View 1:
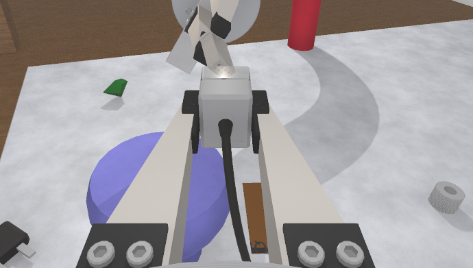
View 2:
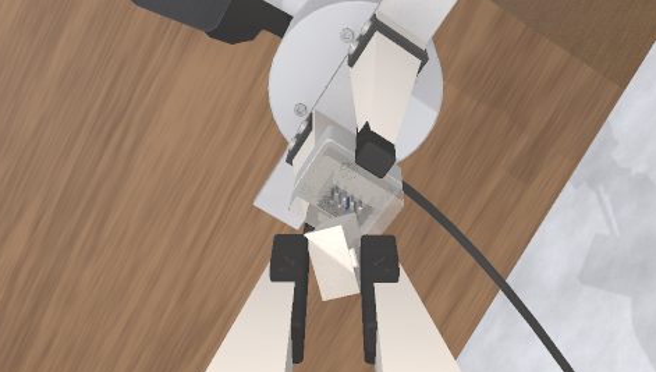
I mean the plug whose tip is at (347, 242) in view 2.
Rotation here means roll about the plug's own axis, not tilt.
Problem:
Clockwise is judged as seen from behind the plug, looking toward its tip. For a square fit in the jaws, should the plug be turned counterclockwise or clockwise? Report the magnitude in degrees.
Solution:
16 degrees clockwise
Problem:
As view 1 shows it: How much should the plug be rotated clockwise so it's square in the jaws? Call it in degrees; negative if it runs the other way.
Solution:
-16
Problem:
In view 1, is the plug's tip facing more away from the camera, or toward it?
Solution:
toward
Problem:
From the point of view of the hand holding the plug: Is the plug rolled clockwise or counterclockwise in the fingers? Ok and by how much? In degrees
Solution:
16 degrees counterclockwise
